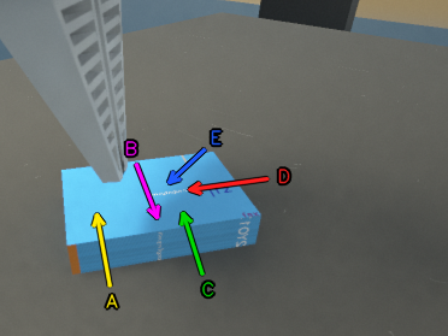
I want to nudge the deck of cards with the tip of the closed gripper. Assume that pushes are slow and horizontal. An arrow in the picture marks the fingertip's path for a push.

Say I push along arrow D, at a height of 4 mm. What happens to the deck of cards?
It slides, and turns counterclockwise by about 5° (seen from above).
